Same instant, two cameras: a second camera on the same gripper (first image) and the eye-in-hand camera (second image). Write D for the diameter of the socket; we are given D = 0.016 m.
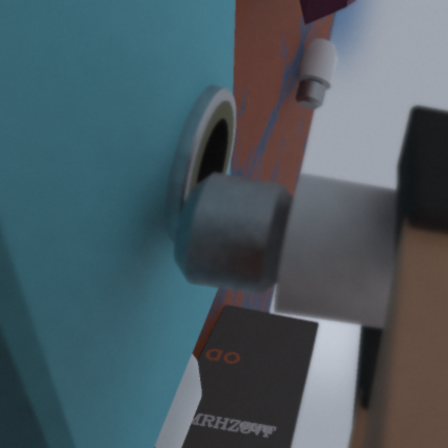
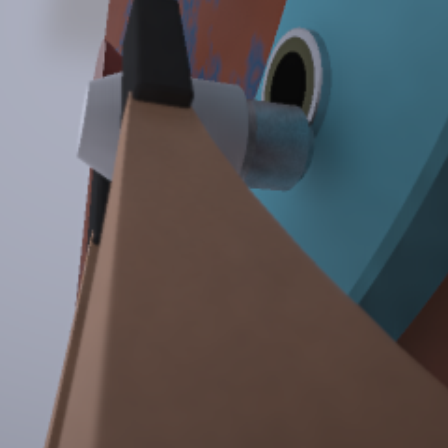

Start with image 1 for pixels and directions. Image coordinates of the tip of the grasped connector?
[187, 224]
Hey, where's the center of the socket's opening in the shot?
[212, 166]
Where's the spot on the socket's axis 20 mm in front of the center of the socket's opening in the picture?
[333, 191]
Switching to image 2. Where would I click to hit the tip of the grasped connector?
[300, 149]
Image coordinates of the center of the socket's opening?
[287, 90]
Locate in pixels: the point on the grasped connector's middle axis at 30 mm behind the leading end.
[134, 127]
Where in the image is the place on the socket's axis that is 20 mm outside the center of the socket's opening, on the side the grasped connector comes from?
[193, 76]
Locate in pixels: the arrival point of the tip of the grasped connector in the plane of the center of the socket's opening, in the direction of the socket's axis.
[309, 150]
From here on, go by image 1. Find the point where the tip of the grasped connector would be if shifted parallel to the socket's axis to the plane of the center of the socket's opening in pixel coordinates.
[173, 221]
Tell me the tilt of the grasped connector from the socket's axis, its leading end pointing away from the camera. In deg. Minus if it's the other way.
-1
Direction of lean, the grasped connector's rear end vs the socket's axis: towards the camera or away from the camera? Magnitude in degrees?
away, 1°
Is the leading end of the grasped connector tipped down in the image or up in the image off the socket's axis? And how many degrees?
down, 2°
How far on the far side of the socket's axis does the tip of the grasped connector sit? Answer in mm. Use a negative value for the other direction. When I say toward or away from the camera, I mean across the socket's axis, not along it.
-14
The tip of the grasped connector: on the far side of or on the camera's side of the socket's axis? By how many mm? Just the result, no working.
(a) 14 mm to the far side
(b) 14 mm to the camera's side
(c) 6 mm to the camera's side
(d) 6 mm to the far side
b
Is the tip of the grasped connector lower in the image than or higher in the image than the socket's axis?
lower
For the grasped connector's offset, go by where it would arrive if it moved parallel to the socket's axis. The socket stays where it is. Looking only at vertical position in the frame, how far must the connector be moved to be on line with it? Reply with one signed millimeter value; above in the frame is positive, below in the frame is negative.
+9 mm
